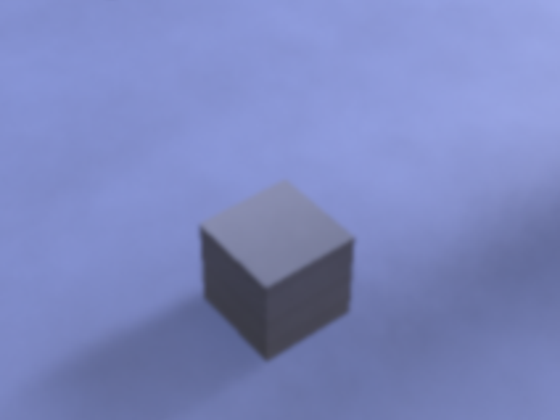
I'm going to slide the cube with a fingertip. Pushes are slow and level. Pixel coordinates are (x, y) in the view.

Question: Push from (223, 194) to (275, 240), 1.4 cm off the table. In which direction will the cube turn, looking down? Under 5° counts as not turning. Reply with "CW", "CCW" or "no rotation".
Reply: CW
